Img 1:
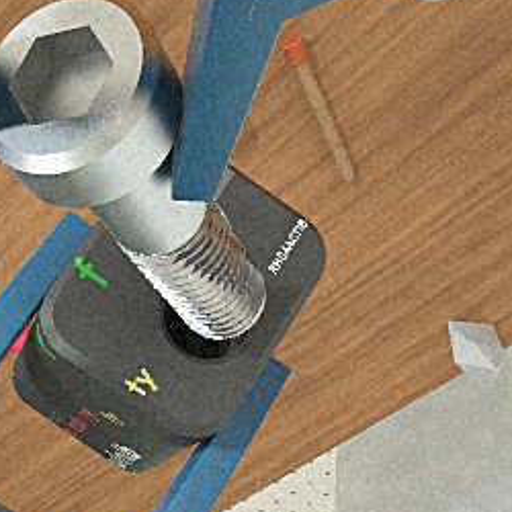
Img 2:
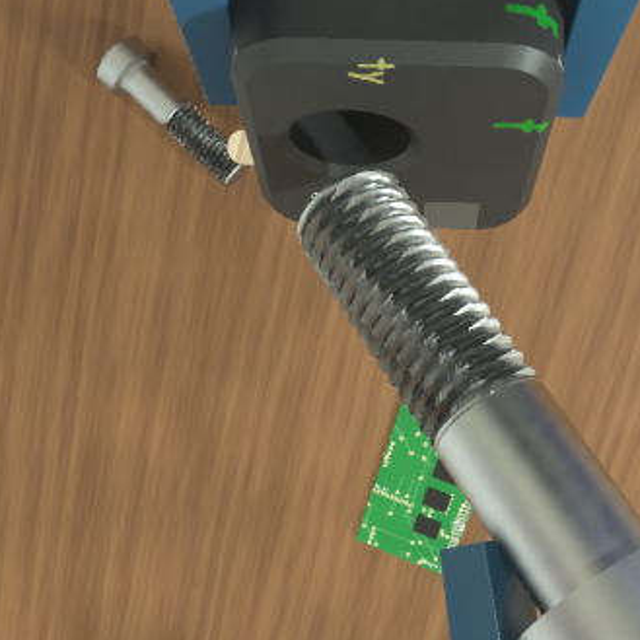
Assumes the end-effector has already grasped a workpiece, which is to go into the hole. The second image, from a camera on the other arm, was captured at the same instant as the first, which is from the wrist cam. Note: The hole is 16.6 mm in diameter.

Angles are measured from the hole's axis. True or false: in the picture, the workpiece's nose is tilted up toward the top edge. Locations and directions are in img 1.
False

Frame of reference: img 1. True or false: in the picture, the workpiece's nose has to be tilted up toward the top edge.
True

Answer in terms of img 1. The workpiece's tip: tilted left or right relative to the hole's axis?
right

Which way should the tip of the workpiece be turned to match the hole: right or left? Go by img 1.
Left
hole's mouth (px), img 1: (208, 314)
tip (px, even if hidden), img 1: (224, 300)
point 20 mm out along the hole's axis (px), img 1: (241, 282)
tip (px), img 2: (346, 210)
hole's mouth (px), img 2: (349, 146)
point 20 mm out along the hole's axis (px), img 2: (344, 284)
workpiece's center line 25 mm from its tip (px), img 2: (442, 350)
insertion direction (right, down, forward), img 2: [0.03, -0.97, 0.25]
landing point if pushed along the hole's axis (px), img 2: (348, 147)
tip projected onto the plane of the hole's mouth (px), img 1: (209, 313)
